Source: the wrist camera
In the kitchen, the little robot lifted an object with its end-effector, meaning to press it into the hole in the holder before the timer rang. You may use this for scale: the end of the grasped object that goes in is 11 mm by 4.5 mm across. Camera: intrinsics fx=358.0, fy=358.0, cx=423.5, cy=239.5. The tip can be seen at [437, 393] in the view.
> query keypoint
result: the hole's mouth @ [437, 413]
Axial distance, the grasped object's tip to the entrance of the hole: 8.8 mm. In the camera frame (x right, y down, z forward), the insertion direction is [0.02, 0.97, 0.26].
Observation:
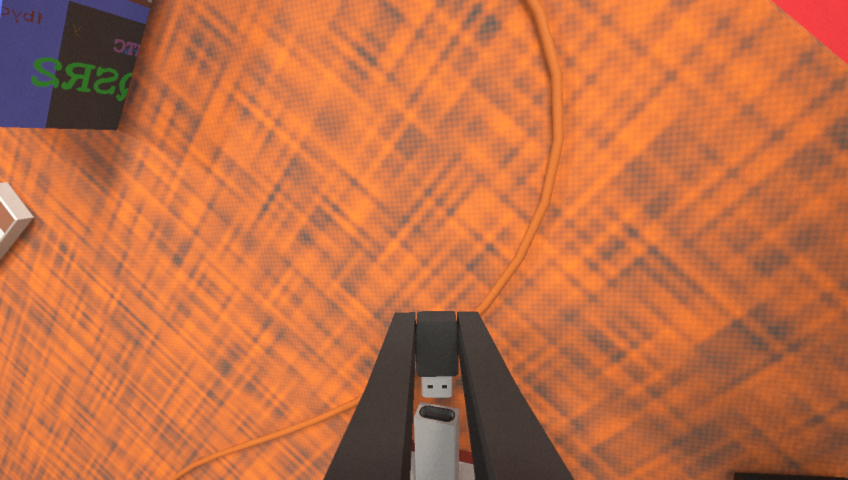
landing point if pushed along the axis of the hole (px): [437, 414]
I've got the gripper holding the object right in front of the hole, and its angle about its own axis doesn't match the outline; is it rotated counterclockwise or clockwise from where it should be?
It's rotated 15° counterclockwise from where it should be.
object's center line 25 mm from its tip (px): [436, 329]
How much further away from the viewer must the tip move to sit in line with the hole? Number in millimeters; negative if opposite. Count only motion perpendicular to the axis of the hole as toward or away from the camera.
0.7
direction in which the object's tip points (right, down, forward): [0.02, 0.97, 0.26]
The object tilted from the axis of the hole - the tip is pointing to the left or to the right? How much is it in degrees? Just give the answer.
0 deg
